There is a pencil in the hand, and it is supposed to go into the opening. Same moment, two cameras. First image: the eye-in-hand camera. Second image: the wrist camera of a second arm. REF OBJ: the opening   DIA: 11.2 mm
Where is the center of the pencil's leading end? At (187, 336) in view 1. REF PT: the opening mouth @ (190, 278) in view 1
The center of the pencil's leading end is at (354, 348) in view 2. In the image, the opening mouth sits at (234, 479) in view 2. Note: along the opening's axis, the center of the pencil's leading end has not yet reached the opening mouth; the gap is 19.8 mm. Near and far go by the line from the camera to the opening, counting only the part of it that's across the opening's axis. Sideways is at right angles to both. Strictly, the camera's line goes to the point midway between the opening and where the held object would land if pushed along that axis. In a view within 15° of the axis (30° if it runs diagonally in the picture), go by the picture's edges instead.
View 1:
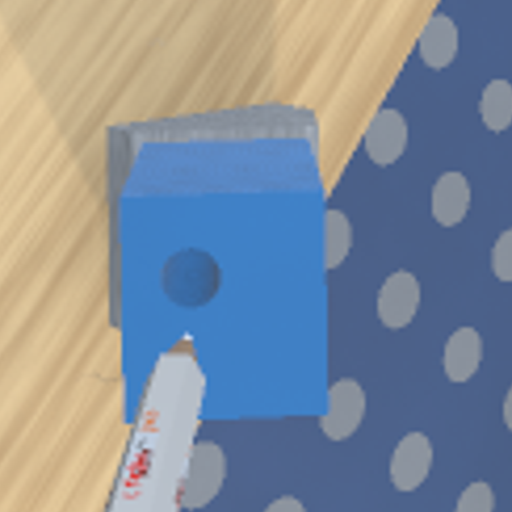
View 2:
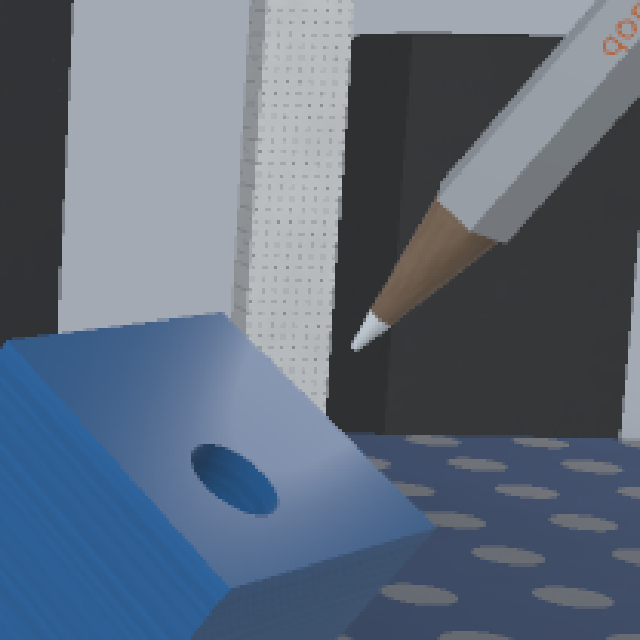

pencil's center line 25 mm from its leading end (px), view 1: (172, 393)
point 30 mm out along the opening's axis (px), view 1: (183, 333)
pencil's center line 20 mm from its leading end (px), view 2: (473, 212)
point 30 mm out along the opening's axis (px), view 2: (390, 280)
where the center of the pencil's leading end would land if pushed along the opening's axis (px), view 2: (254, 473)
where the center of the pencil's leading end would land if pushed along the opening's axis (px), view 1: (192, 300)

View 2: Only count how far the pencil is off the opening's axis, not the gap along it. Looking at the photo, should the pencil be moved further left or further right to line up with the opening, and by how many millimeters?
Further left, 1.4 mm

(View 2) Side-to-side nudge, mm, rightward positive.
-1.4 mm

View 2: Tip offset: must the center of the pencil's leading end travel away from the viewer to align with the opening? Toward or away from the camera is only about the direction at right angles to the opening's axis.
no

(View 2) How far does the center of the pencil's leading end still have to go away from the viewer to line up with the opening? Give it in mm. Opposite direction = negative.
-3.9

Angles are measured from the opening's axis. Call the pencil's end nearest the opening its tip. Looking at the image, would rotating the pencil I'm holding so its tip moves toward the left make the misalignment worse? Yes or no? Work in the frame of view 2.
Yes

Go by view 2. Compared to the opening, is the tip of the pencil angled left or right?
Left.
